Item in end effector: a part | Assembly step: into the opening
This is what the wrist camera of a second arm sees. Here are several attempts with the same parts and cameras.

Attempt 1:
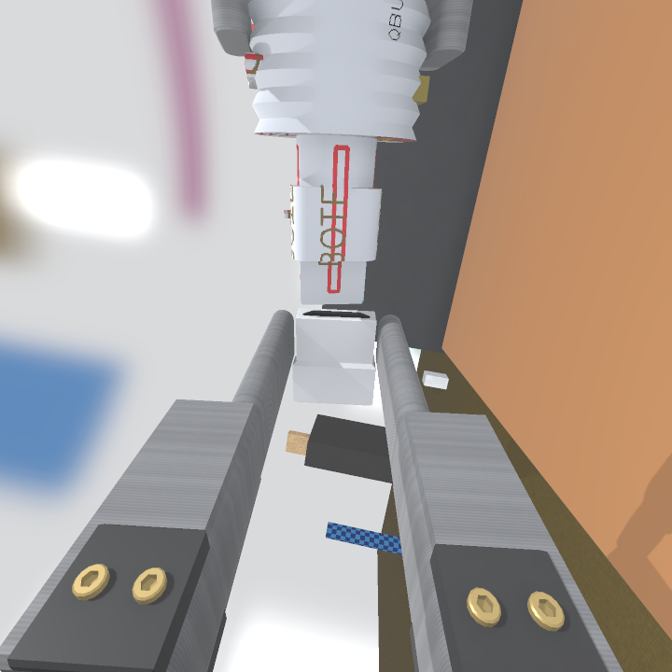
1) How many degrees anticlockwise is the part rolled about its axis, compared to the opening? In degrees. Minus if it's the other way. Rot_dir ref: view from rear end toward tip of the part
10
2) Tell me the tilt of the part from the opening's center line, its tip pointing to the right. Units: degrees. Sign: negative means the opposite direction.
0
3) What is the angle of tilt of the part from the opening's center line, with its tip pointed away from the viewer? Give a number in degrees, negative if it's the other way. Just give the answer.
0
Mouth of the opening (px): [336, 314]
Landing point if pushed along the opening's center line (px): [331, 314]
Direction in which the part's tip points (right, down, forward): [-0.03, 0.89, 0.45]

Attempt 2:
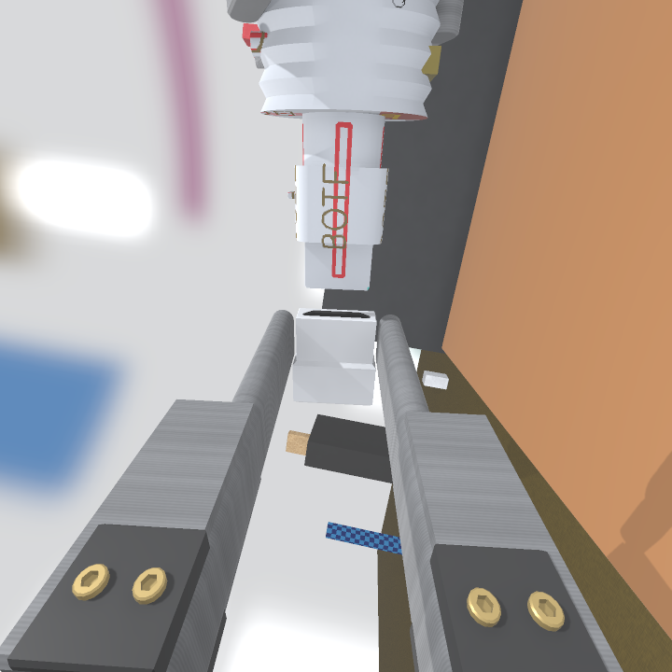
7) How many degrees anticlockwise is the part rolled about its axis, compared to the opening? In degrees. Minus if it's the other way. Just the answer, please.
0
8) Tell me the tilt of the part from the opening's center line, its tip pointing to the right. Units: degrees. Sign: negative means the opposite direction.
0
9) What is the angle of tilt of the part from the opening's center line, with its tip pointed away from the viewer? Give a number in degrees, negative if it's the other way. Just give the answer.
0
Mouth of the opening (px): [336, 314]
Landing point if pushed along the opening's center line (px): [335, 314]
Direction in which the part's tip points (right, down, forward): [-0.03, 0.89, 0.45]
